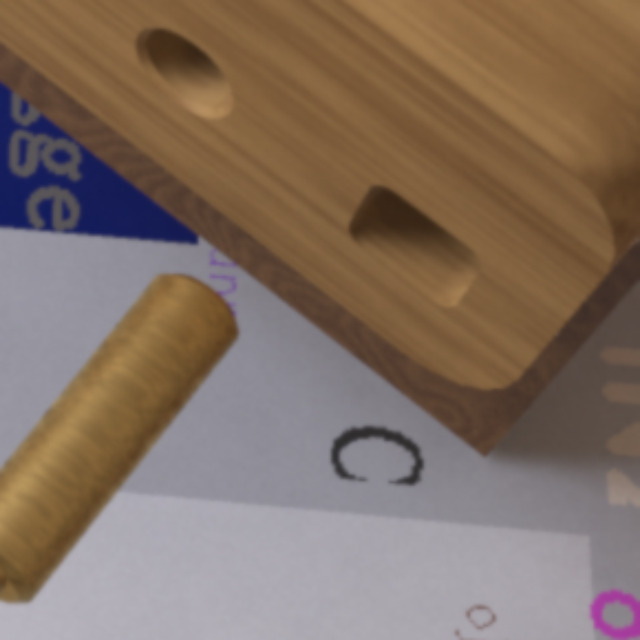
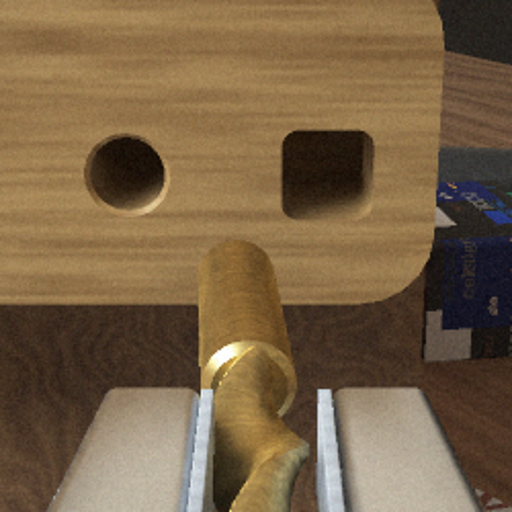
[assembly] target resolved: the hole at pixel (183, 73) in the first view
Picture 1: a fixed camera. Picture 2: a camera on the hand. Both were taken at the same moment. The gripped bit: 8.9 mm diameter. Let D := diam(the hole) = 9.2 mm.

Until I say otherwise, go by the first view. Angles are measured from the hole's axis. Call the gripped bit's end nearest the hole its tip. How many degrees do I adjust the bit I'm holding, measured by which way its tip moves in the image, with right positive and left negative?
4°
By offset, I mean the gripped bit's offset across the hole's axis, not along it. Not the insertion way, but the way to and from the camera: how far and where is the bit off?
6.4 mm too far from the camera
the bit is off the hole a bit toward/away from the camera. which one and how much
away, 6.4 mm
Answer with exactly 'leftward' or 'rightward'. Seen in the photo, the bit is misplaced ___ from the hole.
rightward
